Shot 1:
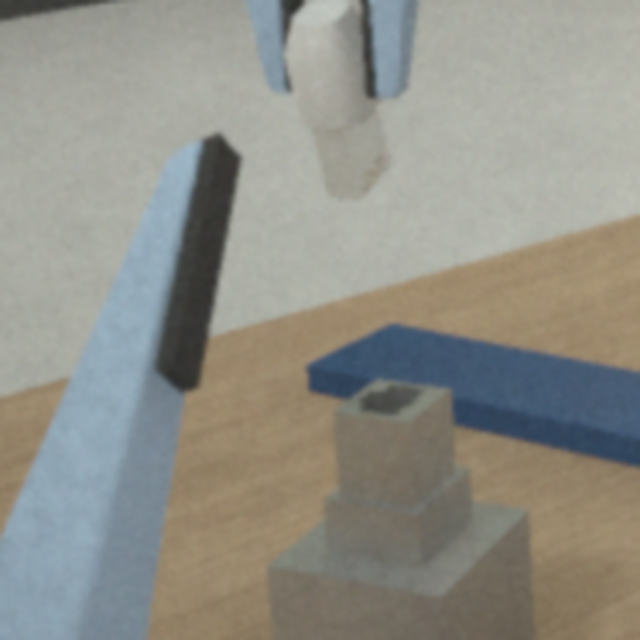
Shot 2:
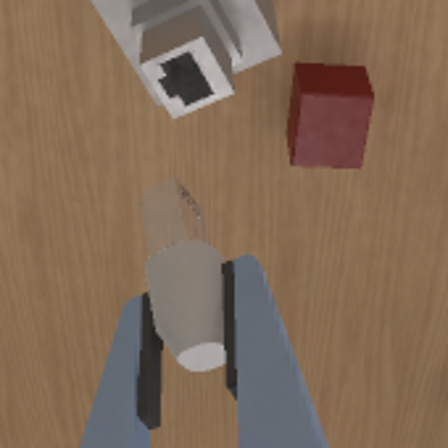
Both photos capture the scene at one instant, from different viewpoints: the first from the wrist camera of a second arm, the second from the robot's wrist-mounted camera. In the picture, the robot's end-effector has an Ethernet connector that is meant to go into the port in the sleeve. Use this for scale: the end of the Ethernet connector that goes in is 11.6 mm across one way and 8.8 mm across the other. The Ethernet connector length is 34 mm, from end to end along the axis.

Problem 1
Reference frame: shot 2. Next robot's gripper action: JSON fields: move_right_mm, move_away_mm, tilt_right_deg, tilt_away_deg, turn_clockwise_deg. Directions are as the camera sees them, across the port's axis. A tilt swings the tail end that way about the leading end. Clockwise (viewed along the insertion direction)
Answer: {"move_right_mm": 3.0, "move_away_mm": -1.9, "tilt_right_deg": -10, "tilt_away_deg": -15, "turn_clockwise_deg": 0}
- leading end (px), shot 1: [360, 181]
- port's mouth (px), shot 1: [392, 400]
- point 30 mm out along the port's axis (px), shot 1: [382, 239]
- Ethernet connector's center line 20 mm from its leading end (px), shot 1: [338, 83]
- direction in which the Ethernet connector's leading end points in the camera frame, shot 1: [0.14, 0.87, 0.47]
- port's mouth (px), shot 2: [187, 79]
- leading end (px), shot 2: [171, 197]
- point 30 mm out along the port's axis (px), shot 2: [187, 156]
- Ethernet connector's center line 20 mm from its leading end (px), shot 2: [190, 287]
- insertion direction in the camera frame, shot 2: [-0.01, -0.69, 0.73]
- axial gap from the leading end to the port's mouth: 40.5 mm
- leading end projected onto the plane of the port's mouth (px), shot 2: [173, 86]
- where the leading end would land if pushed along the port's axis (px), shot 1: [374, 398]
